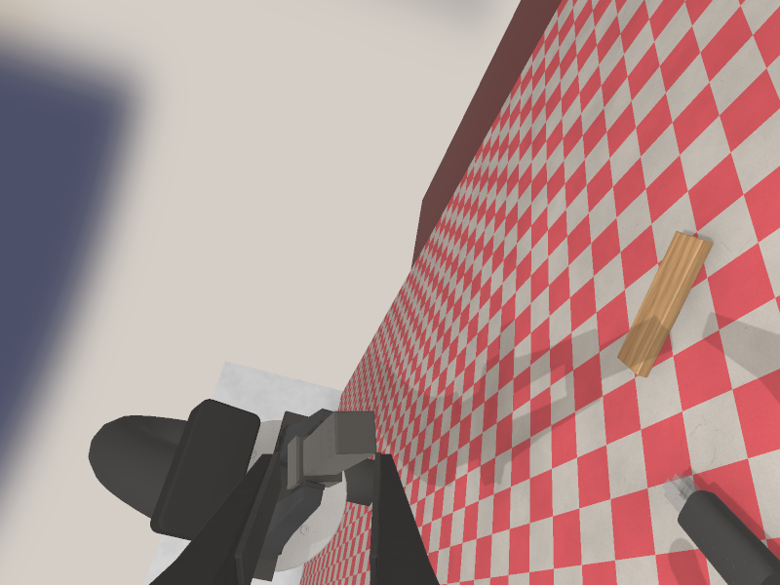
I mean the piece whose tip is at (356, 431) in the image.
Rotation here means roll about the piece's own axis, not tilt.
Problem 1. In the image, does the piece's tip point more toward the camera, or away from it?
toward
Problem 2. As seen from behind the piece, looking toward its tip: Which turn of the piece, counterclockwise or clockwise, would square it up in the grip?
counterclockwise
